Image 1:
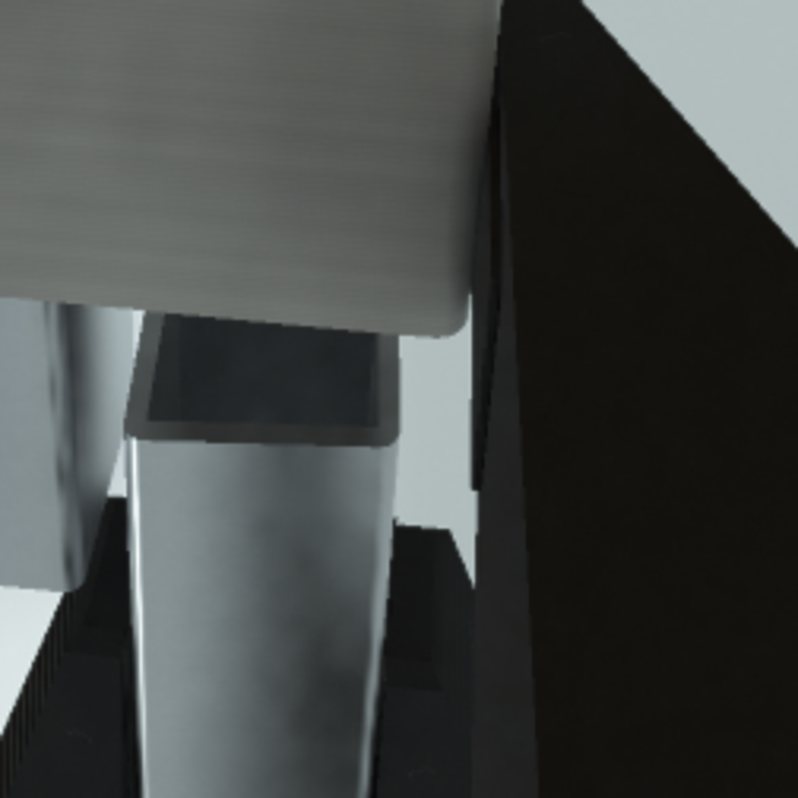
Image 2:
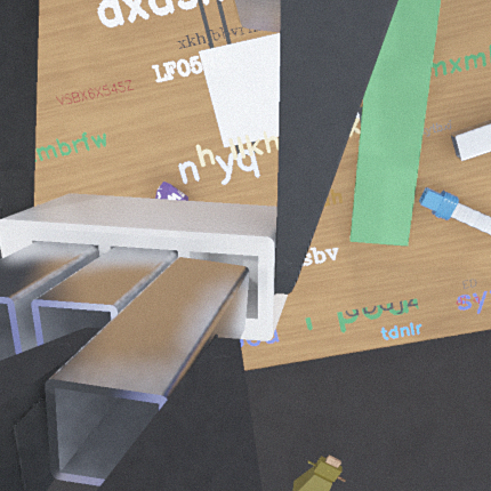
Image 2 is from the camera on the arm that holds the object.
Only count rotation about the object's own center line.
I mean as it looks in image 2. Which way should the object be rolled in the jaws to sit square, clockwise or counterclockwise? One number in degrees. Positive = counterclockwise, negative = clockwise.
+4
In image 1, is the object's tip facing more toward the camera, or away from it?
toward
